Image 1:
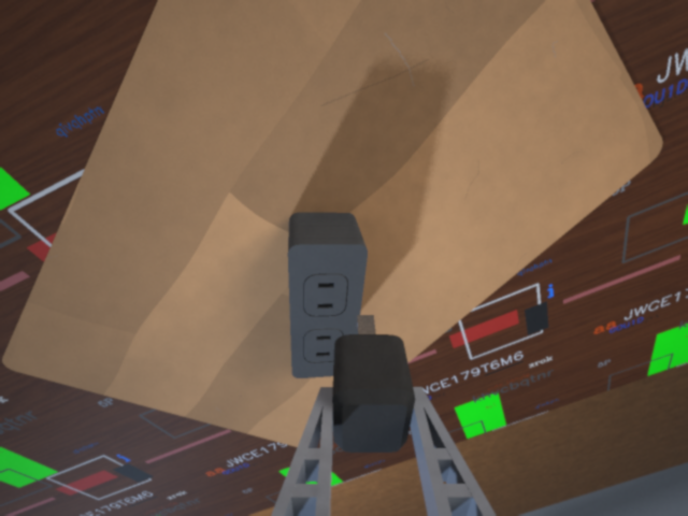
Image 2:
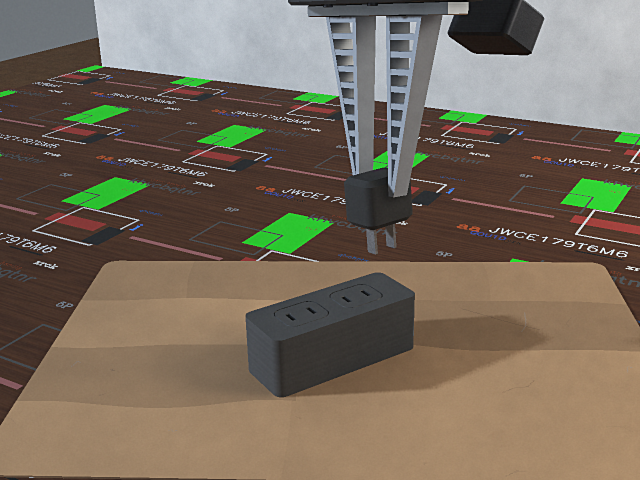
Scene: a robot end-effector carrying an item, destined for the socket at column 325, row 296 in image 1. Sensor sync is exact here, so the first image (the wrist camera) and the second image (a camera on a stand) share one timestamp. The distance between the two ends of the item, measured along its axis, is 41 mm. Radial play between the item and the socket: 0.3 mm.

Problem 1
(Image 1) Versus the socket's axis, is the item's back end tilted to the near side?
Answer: Yes
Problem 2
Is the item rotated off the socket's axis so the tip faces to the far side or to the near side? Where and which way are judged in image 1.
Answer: Far side
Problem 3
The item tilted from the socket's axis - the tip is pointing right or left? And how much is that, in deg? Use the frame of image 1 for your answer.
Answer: Right, 7°
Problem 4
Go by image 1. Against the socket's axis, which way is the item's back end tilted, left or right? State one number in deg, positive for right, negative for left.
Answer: -7
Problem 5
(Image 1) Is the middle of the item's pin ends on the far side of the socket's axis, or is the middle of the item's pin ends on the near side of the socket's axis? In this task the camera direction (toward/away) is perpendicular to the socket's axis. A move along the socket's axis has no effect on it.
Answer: Near side
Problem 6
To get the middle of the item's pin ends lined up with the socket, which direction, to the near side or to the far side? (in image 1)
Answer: Far side
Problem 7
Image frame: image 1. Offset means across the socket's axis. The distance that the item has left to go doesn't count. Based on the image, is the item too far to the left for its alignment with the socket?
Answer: No
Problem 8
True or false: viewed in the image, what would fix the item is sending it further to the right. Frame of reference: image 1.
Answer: False
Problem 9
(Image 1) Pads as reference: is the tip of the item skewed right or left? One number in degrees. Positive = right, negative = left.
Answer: 0
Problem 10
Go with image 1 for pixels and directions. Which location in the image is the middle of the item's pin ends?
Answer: (364, 327)
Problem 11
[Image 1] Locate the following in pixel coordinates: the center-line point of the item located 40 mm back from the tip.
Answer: (372, 427)
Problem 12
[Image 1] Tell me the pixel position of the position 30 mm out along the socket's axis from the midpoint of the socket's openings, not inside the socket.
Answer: (331, 343)
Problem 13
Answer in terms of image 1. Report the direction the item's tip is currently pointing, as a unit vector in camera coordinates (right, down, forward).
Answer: [0.00, -0.53, 0.85]
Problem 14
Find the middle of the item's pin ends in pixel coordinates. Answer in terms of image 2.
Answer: (382, 250)
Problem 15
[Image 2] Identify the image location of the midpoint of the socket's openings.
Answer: (356, 295)
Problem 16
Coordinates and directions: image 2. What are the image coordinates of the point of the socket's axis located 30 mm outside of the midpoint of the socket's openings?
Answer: (355, 245)
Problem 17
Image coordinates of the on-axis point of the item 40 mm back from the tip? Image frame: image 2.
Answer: (376, 175)
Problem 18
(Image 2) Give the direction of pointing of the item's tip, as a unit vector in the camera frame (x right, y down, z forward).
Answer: [0.09, 0.95, 0.30]
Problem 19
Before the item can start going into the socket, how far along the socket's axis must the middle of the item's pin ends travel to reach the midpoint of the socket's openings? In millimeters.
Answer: 30 mm
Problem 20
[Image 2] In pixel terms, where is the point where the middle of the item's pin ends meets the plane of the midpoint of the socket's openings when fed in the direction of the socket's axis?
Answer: (381, 300)
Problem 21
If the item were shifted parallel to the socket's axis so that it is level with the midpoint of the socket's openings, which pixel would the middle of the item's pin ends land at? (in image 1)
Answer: (353, 282)
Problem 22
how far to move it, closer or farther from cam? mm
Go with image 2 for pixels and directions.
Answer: farther, 6 mm
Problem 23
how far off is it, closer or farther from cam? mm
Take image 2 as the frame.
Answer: closer, 6 mm
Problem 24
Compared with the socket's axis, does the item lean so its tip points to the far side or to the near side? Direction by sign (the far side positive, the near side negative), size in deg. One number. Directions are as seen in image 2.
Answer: -6
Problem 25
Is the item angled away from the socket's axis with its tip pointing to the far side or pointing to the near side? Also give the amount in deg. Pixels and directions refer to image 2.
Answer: Near side, 6°
